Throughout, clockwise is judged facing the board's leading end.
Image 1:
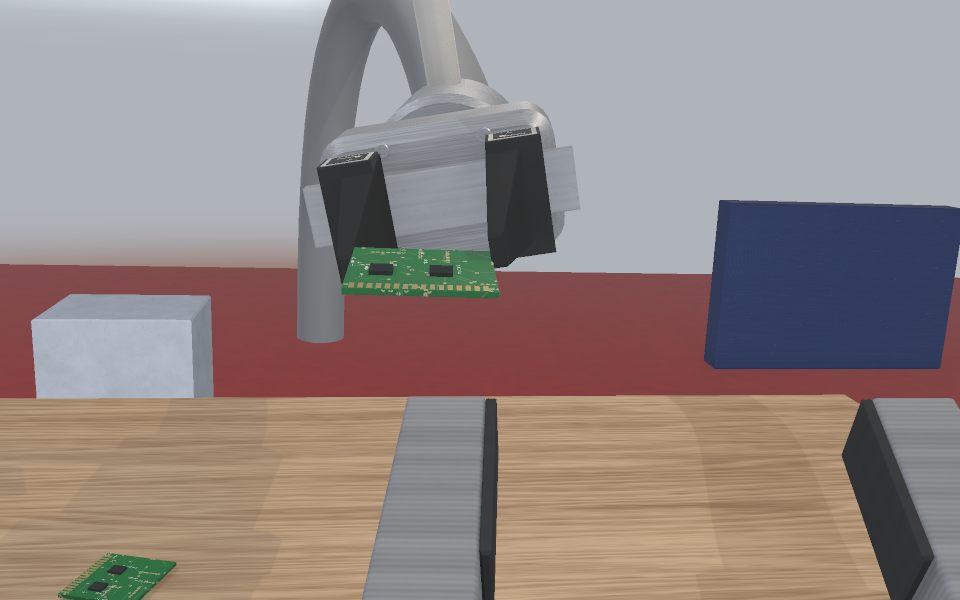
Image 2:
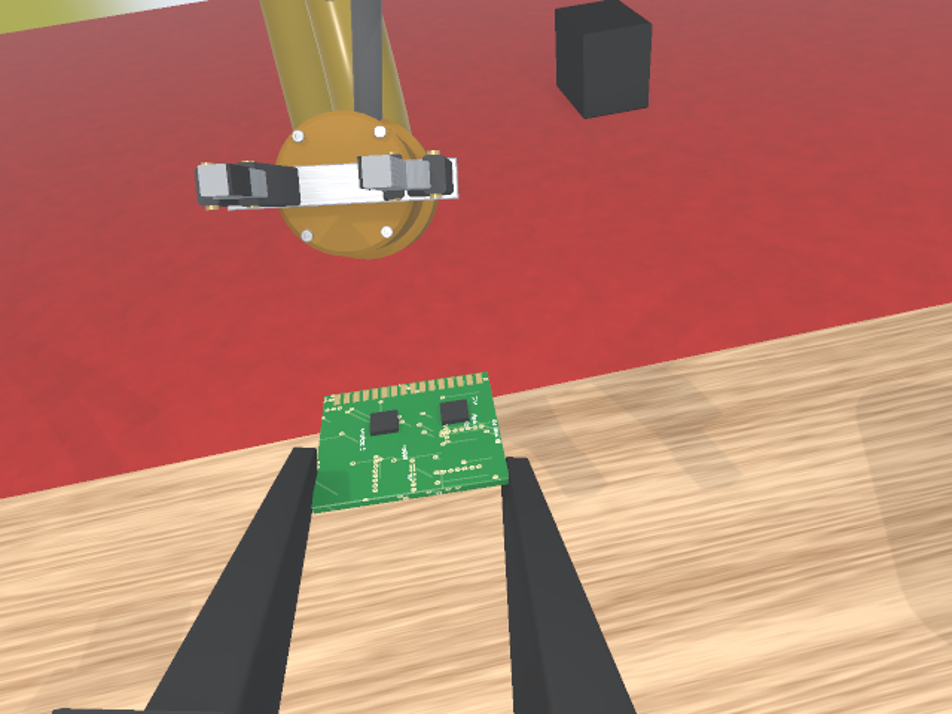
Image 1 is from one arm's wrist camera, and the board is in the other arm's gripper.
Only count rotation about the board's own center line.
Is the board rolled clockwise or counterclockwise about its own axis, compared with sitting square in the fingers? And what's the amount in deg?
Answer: clockwise, 11.5°
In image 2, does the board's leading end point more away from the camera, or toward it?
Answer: away
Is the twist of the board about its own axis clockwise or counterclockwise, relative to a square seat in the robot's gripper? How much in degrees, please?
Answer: clockwise, 11.5°
